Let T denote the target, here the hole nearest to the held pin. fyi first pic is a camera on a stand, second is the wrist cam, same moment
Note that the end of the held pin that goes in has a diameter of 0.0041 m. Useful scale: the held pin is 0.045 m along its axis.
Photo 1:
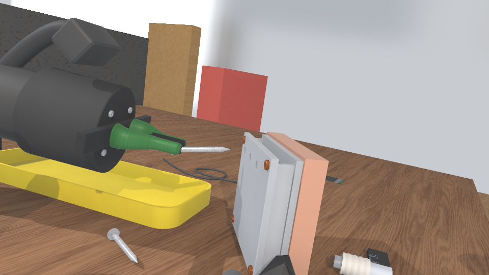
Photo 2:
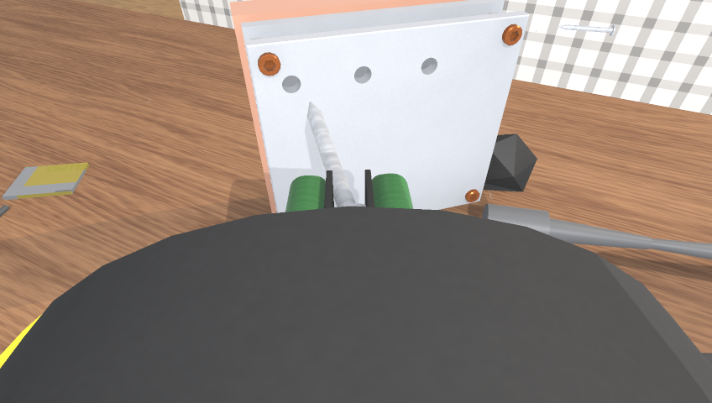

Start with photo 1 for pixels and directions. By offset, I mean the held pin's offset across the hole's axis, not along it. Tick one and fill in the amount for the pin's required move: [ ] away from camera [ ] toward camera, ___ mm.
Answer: Away from camera, 3.2 mm
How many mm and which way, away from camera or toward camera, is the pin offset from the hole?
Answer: 3.2 mm toward the camera.
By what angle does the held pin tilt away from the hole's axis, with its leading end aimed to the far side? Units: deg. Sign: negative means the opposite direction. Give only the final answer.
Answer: -1.5
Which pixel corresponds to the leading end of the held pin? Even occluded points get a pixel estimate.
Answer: (229, 149)
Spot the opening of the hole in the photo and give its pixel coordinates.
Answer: (244, 149)
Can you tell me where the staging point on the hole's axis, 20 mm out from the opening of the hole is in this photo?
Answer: (220, 147)
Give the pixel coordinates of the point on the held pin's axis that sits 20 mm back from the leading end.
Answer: (204, 149)
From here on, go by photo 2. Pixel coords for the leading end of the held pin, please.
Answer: (310, 102)
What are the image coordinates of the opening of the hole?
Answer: (291, 84)
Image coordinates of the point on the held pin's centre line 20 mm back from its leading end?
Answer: (326, 147)
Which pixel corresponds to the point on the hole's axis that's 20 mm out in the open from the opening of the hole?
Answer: (303, 117)
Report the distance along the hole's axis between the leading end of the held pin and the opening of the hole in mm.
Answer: 12.6 mm
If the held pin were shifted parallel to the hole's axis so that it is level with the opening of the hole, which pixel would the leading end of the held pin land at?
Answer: (302, 83)
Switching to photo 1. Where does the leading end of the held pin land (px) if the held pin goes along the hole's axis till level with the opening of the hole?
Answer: (245, 150)
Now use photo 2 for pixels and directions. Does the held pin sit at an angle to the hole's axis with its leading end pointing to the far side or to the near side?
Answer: Near side
